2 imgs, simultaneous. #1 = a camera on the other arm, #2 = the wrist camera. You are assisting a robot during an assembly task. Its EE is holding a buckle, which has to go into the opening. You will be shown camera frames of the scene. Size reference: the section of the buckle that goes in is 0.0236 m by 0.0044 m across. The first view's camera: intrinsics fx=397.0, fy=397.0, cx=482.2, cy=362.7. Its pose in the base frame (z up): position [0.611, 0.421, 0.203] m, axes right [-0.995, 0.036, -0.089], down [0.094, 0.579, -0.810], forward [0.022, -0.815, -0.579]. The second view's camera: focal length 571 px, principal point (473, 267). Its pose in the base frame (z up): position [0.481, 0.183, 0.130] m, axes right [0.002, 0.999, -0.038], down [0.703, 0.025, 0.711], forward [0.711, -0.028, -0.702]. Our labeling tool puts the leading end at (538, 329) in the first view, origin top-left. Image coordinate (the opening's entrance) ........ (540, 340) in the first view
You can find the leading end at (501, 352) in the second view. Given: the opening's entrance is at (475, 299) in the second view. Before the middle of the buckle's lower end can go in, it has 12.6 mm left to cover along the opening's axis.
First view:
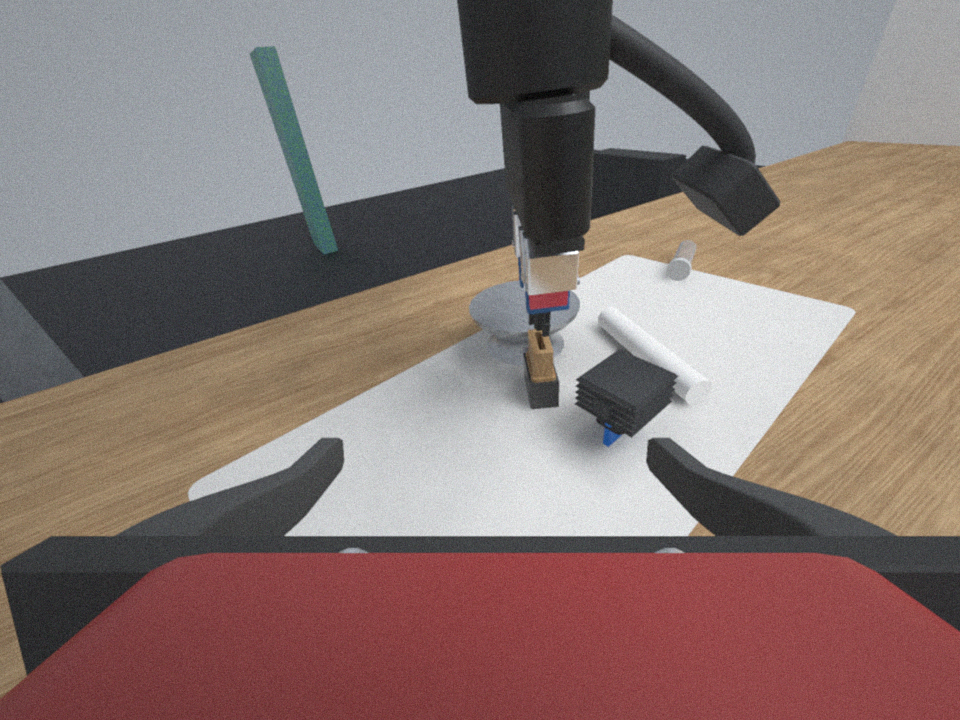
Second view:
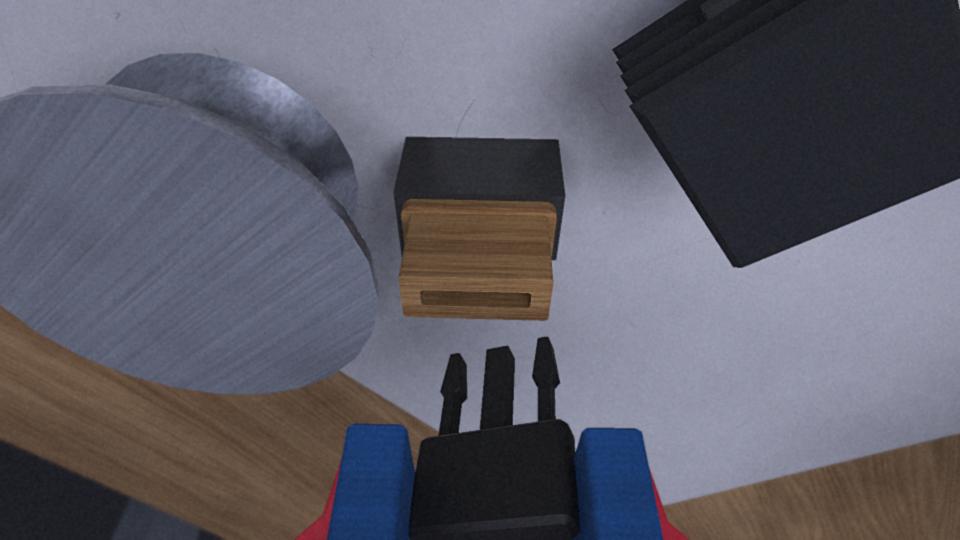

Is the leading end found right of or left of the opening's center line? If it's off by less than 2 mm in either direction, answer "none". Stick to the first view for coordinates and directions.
none

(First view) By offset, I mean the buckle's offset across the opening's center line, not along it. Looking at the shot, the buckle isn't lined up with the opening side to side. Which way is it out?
Left

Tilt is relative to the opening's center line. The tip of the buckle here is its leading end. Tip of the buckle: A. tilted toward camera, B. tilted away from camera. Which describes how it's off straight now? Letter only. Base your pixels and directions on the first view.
A

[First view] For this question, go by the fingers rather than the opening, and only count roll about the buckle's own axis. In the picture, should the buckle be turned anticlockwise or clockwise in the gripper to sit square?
clockwise

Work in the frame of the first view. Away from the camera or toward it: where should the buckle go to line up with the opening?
Away from it

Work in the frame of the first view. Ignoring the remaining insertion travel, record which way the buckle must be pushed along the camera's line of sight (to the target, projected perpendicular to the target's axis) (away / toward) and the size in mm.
Away, 5.9 mm

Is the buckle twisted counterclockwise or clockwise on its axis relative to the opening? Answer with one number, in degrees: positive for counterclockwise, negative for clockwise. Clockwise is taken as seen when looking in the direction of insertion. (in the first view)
+21

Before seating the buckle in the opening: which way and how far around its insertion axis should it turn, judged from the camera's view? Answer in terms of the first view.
clockwise 21°

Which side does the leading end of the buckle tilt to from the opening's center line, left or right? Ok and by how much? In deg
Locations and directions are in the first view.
4° left

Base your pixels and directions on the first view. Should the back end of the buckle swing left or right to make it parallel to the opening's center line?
Left
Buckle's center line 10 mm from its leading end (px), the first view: (539, 316)
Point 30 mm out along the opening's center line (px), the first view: (539, 303)
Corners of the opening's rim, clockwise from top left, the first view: (534, 332), (540, 331), (546, 349), (539, 350)
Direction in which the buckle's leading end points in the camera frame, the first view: [0.02, 0.84, 0.54]
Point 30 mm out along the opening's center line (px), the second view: (469, 423)
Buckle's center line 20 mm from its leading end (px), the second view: (495, 438)
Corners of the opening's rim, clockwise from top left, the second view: (419, 290), (531, 293), (530, 307), (421, 304)
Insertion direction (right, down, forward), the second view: [0.04, -0.71, 0.70]
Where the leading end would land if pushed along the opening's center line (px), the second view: (501, 305)
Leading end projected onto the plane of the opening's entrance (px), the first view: (538, 345)
